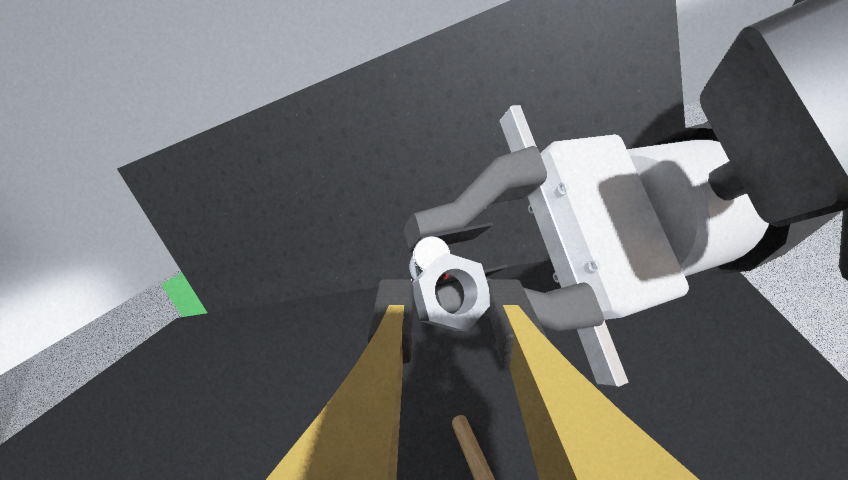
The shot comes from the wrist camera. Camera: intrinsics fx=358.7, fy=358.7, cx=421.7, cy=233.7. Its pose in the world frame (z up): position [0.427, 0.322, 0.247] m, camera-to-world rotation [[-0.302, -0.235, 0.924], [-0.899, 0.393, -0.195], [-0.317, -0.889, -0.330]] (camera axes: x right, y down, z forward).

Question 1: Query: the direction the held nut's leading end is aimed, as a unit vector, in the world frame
[0.89, 0.14, -0.44]
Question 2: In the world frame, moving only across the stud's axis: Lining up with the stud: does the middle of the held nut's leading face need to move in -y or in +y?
-y
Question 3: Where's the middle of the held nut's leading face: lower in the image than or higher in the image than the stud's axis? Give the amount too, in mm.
13.3 mm lower
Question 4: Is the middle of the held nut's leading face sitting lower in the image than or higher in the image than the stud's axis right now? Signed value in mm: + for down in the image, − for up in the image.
13.3
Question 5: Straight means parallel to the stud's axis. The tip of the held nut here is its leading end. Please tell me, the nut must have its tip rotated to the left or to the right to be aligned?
To the right.
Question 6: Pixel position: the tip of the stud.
(431, 253)
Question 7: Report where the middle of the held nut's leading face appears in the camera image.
(444, 294)
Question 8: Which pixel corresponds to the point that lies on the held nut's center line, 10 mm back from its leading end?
(456, 291)
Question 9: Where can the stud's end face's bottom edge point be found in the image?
(431, 271)
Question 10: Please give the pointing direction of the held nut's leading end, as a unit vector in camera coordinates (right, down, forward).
[-0.26, 0.24, 0.94]
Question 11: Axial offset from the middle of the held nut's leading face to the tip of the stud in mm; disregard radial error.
Hard to tell from nearly end-on: about 0 to 11 mm. A look from the side would help.
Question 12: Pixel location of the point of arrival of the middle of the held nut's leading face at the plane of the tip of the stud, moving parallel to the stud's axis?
(444, 295)
